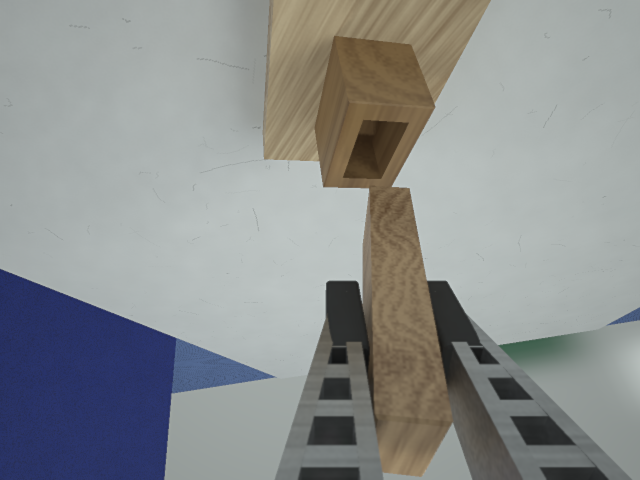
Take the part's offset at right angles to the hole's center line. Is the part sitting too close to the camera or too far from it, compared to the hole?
Too far
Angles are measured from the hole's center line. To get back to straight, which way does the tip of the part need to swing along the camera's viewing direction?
Toward the camera
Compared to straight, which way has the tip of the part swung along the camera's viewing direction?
Away from the camera
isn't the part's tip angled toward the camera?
no
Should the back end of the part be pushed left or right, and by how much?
Right, 5°
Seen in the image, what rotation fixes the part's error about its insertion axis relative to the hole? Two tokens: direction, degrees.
clockwise 9
